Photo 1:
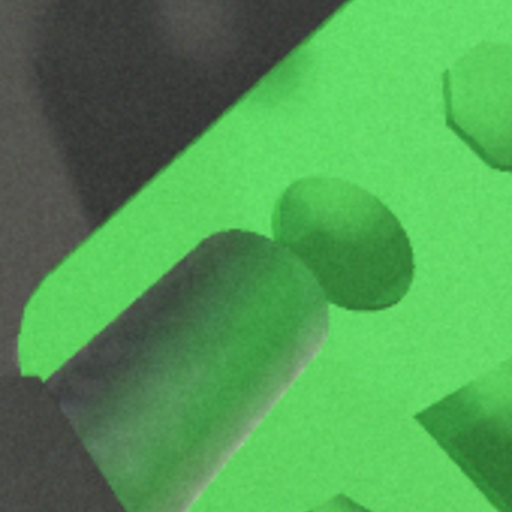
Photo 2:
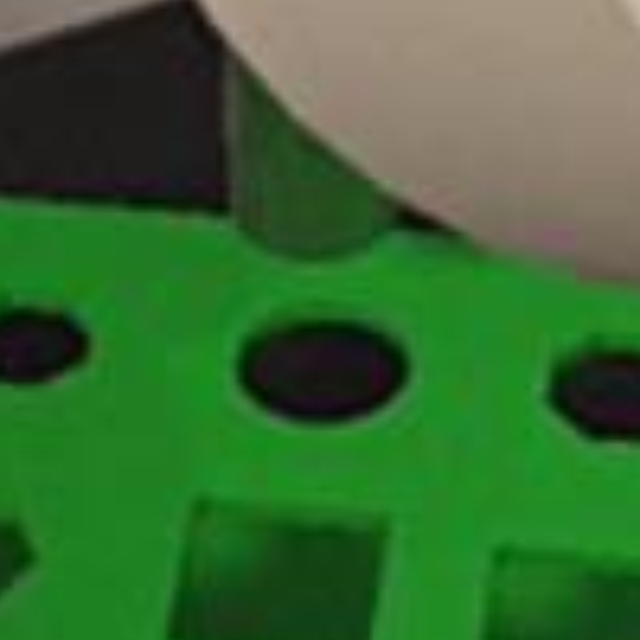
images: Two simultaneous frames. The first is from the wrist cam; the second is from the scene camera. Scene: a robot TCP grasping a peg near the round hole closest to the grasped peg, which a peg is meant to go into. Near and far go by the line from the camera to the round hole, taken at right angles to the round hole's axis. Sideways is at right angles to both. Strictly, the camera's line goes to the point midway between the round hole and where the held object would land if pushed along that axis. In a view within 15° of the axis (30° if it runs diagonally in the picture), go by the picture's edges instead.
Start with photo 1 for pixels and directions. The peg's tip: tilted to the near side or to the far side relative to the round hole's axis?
far side
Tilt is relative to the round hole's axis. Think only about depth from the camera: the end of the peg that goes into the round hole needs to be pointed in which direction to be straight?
Toward the camera
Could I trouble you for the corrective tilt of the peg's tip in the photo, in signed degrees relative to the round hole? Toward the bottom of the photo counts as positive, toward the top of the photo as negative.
+4°
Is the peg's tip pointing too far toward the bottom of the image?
No
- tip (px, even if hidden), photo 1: (260, 292)
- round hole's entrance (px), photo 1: (340, 243)
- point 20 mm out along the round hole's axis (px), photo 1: (243, 318)
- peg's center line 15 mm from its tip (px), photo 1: (190, 364)
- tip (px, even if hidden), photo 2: (314, 210)
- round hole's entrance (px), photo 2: (323, 362)
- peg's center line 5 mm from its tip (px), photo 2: (315, 163)
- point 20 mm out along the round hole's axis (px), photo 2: (318, 165)
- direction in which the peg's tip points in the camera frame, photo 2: [-0.05, 0.74, 0.67]
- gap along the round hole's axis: 14.9 mm
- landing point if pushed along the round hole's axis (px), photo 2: (318, 354)
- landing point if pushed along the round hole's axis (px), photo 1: (330, 239)
